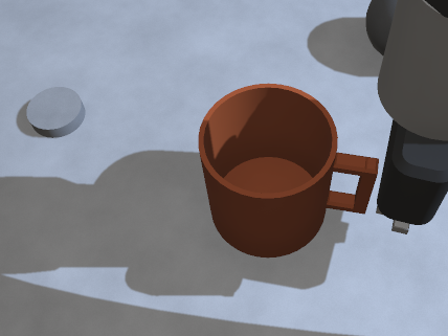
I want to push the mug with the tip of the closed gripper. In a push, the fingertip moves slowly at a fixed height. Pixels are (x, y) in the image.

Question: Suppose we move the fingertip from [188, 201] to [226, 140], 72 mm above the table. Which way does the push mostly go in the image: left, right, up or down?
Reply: up

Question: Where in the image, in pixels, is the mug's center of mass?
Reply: [276, 180]

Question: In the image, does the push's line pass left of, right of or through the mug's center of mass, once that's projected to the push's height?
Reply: Left of it

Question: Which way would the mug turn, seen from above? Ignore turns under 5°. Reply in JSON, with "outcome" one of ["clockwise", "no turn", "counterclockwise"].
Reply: {"outcome": "clockwise"}
